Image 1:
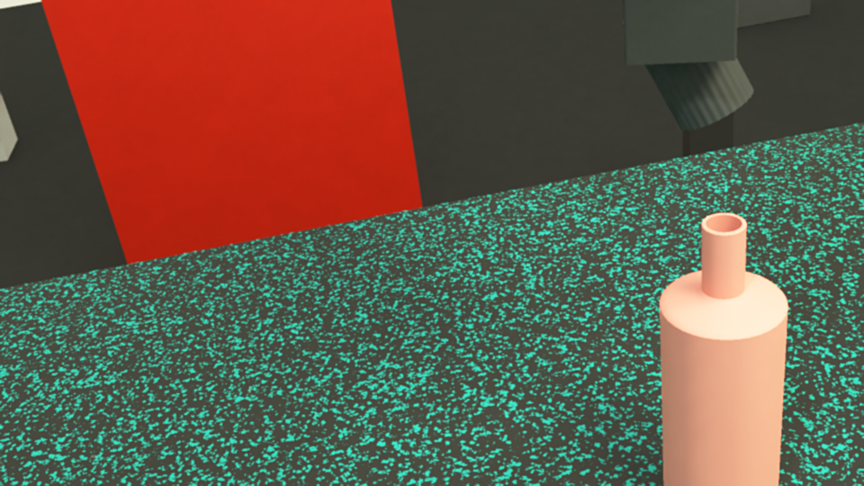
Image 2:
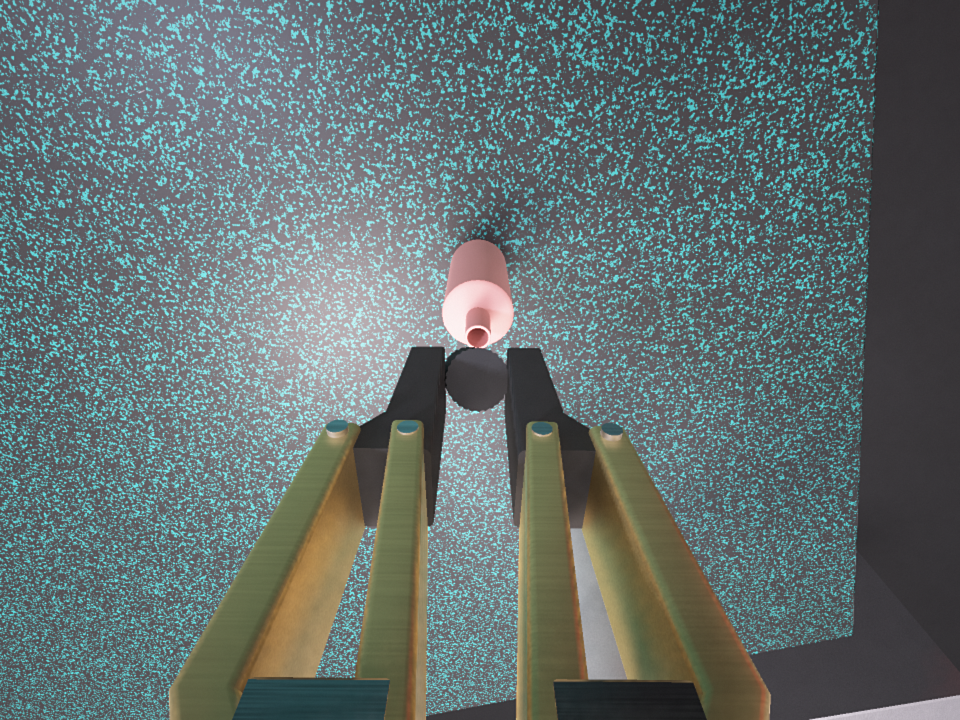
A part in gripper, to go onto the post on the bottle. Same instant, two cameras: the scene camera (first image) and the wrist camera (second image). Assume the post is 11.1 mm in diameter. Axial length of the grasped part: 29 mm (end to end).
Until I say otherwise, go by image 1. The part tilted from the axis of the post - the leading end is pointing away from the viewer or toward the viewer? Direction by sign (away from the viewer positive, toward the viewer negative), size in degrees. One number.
-6

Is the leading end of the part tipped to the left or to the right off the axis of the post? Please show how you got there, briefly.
Leading end at (716, 108)
10 mm back along its center line: (696, 73)
If it were straight, that would be at (716, 69)
The difference has a component of 20.0 px to the left
At about 4.41 px/mm, that's 20.0 / 4.41 = 4.5 mm
Its rear end leans asin(4.5 / 10) = 27° that way, so its leading end points to the right
Final answer: Right

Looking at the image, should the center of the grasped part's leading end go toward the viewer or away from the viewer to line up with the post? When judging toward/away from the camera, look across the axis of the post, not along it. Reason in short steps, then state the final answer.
Image 1: leading end at (716, 108), post at (723, 223)
Image 2: leading end at (468, 373), post at (477, 337)
Let g be the gap along the axis, d the offset away from image 1's camera, and s the offset to the right in image 1
s ≈ -2.1 mm
In image 1 it looks 27.3 mm out along the axis: 0.87 g + 0.5 d = 27.3
In image 2 it looks -3.2 mm across the axis (right is positive): 1.0 d - 0.05 s = -3.2
Solving: g = 33.3 mm, d = -3.3 mm
Final answer: Away
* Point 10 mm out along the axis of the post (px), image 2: (477, 348)
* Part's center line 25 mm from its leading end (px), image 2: (476, 378)
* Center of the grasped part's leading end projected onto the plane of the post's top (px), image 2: (470, 332)
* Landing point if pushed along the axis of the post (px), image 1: (715, 229)
